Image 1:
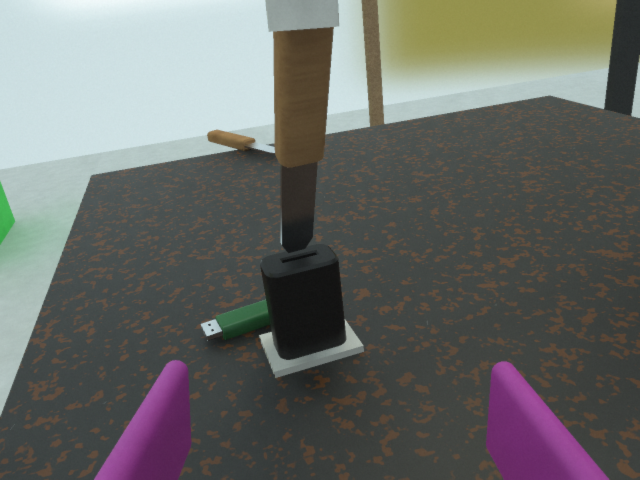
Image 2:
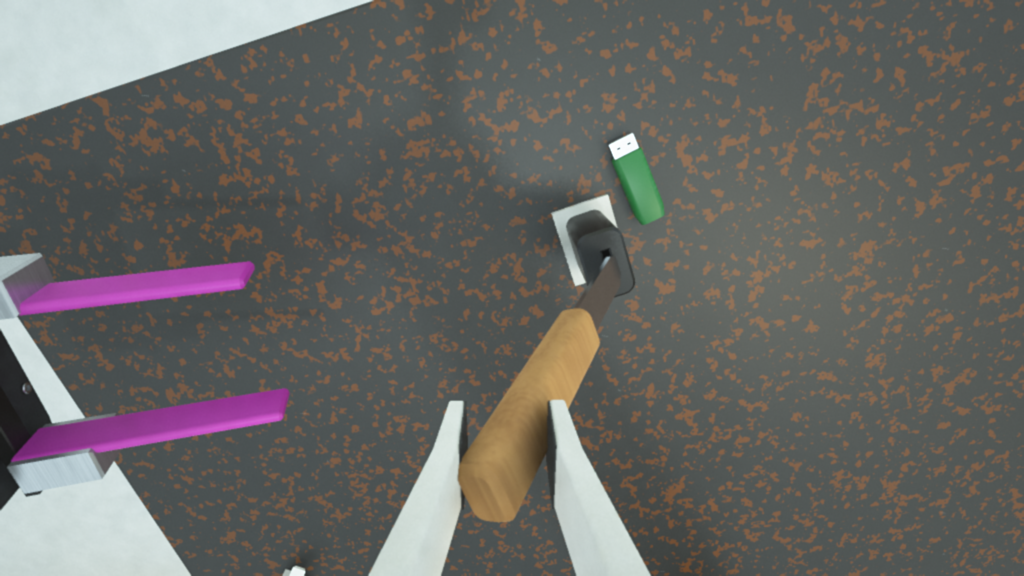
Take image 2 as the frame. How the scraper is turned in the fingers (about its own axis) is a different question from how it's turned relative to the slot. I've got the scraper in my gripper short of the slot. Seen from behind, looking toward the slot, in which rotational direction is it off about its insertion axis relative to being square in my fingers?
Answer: Counter-clockwise
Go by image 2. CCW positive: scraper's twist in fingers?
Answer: +24°
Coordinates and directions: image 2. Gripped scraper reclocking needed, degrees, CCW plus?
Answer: -24°
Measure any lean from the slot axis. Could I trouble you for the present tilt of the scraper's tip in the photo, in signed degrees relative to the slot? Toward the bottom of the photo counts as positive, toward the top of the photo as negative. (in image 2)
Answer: -9°
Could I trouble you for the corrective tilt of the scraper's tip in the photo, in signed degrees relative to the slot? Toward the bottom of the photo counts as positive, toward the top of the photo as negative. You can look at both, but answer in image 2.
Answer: +9°
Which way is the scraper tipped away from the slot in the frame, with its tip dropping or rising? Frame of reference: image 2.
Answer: rising
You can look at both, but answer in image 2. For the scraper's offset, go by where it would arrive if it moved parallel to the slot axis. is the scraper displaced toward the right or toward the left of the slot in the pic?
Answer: toward the right
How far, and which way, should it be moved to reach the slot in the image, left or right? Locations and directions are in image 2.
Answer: 3.0 mm left
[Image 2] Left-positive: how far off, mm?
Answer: -3.0 mm
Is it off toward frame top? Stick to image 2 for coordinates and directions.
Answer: Yes
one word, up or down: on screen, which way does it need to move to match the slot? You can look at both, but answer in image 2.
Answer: down
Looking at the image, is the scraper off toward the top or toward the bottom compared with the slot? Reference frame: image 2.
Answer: It's off toward the top of the image.
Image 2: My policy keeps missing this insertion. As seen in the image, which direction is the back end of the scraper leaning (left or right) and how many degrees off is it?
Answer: Left, 25 degrees
